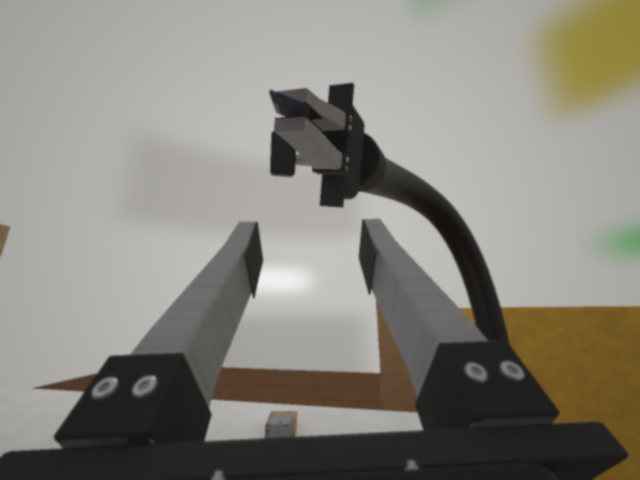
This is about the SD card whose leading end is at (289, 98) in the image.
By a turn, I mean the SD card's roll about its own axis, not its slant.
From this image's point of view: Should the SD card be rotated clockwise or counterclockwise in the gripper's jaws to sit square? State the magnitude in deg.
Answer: 16° counterclockwise
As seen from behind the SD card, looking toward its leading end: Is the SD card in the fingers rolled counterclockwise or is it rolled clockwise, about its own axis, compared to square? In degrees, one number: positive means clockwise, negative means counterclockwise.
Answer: -16
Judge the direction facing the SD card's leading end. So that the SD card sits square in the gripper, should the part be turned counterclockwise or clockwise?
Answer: Counterclockwise
